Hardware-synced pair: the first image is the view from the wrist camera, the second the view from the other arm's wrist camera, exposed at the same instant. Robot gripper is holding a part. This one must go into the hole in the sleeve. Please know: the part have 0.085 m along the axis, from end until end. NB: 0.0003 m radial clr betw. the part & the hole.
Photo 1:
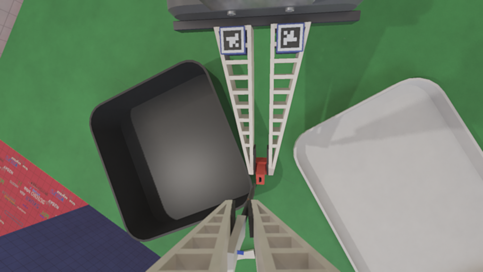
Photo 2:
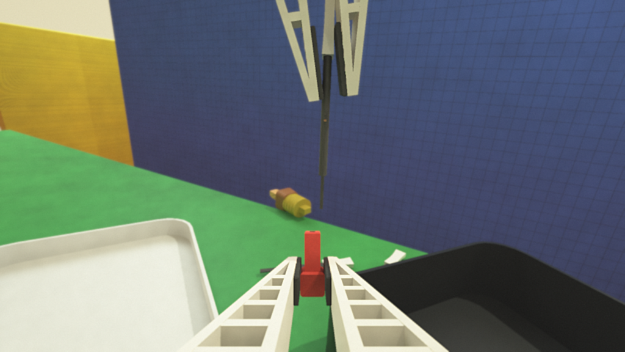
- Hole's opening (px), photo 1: (260, 179)
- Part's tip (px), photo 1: (254, 185)
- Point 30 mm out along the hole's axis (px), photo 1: (257, 208)
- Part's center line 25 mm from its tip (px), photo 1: (250, 199)
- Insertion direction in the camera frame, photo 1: [0.13, -0.43, 0.89]
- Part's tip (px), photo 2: (321, 207)
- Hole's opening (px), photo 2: (312, 231)
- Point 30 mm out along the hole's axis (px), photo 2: (312, 159)
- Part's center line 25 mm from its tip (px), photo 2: (323, 146)
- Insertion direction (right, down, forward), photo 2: [0.00, 0.99, -0.13]
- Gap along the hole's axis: 10 mm
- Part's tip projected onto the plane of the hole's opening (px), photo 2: (321, 232)
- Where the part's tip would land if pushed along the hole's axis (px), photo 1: (255, 177)
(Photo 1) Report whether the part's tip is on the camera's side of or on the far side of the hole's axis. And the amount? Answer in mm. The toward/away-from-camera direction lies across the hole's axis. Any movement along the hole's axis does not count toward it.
1 mm to the camera's side
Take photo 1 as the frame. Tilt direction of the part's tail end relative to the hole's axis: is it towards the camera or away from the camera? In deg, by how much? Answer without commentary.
19.9° towards
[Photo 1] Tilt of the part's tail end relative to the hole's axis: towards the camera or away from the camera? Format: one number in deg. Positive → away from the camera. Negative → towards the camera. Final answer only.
-19.9
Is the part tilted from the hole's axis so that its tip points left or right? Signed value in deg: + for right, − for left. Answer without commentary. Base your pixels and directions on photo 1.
3.7
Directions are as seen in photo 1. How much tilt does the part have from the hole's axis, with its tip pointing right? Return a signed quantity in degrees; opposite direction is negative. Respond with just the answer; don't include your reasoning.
3.7
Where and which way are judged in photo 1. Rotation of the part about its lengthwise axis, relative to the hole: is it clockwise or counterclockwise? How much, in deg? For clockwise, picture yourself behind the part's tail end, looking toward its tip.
Unclear from this view: probably between 25.0° clockwise and 24.0° counterclockwise. A closer look or another angle would help.
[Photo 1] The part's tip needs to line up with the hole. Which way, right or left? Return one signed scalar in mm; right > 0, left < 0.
4
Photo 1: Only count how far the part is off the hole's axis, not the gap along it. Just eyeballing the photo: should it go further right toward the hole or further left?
It should go further right.
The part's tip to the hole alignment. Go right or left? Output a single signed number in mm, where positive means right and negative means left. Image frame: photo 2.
-4
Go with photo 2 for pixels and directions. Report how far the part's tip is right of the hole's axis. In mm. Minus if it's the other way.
4
